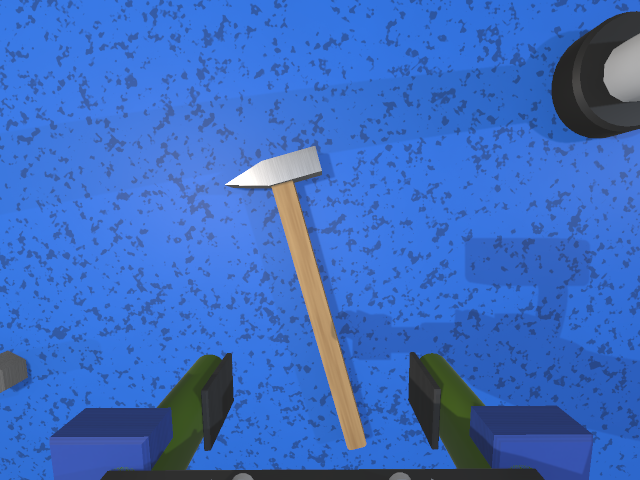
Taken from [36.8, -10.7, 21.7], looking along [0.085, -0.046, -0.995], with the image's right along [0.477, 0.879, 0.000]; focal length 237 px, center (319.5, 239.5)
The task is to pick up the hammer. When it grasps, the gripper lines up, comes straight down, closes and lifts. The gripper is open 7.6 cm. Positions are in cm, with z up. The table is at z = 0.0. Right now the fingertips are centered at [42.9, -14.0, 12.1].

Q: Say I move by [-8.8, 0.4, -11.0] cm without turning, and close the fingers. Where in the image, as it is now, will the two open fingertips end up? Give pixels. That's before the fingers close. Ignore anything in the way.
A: [232, 204] and [320, 204]

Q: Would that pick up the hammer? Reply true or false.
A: true

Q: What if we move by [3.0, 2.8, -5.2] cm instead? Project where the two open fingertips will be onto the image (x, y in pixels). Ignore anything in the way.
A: [322, 342] and [438, 341]

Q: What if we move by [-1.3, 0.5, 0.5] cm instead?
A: [223, 352] and [409, 351]

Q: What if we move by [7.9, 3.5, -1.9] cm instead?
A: [377, 444] and [519, 443]

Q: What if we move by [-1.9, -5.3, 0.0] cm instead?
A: [106, 396] and [279, 395]

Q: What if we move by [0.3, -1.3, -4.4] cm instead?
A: [243, 342] and [366, 342]

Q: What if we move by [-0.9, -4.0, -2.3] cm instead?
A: [175, 367] and [317, 366]

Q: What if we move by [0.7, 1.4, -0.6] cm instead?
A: [271, 366] and [437, 365]

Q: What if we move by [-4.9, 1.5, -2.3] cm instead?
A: [226, 253] and [375, 252]
